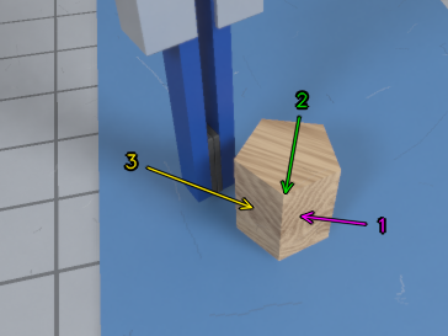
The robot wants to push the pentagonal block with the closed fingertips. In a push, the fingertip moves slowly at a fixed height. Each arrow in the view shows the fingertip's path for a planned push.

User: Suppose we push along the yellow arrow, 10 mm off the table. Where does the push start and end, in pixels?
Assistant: From (147, 167) to (251, 207)

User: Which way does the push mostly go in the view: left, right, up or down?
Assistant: right

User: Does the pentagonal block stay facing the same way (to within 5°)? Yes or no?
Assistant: No
